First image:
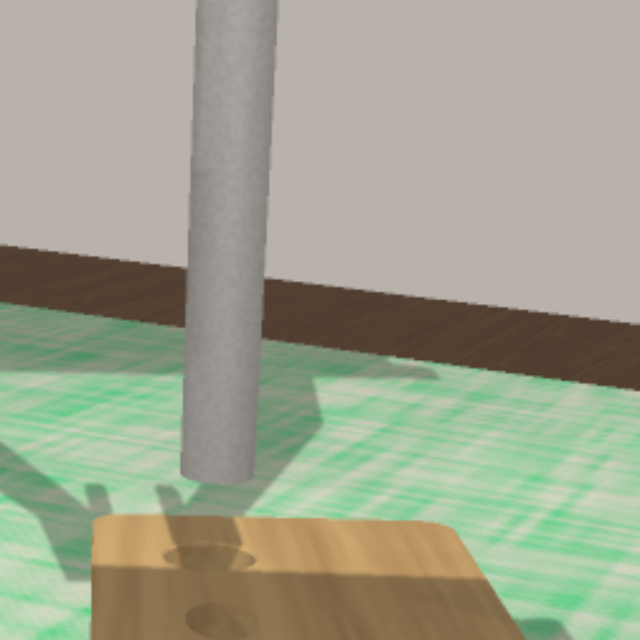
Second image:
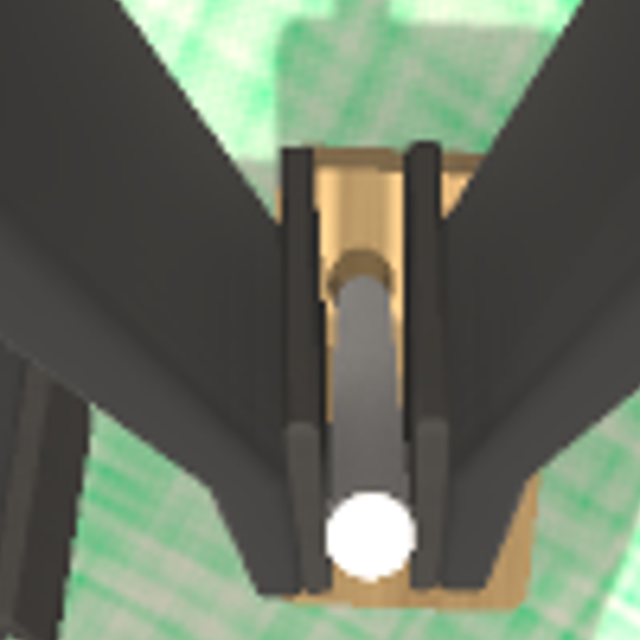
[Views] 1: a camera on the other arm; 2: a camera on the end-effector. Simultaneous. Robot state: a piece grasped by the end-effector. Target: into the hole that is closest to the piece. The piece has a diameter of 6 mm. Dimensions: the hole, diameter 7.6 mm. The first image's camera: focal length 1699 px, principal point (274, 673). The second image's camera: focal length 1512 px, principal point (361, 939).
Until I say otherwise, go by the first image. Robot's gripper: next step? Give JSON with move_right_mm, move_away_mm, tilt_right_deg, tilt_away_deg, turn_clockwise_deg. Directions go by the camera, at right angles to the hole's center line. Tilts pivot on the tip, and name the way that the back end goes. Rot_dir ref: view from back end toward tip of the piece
{"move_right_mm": -0.3, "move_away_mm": 0.7, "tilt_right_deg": 0, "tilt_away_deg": 0, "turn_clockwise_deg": 0}
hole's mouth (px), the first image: (209, 556)
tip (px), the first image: (217, 474)
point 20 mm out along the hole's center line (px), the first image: (219, 313)
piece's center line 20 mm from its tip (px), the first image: (228, 220)
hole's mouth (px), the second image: (361, 285)
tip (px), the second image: (363, 305)
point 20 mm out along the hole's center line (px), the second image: (362, 325)
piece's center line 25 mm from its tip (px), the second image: (365, 363)
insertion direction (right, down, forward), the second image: [0.00, -0.56, 0.83]
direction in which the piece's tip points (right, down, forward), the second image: [0.00, -0.56, 0.83]
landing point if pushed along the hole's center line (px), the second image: (363, 291)
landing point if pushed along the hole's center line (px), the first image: (213, 558)
